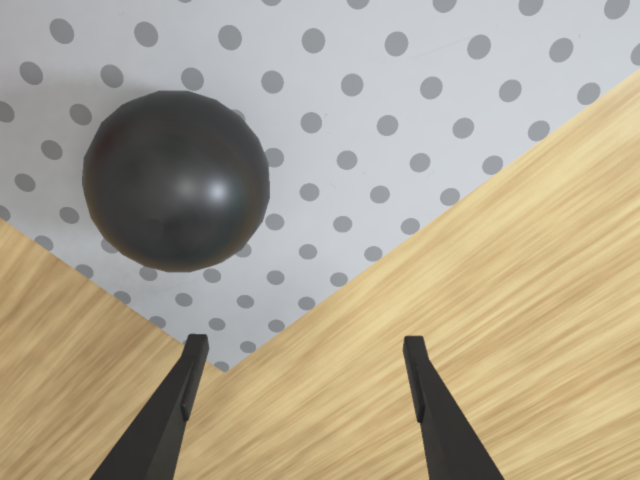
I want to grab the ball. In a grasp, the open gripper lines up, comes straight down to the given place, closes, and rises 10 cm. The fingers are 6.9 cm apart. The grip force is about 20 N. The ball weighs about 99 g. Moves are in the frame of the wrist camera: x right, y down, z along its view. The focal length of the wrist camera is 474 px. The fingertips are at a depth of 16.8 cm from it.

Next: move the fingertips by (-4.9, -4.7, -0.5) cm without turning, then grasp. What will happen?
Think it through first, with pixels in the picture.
Open fingertips: (64, 207) and (263, 208)
Their height above the table: 5.5 cm
Way in: clear.
The fingers overlap it by 1.3 cm from their tips.
They meet a corner or a slope.
That's too steep for friction to hold.
Answer: It slips out of the fingers as they lift.
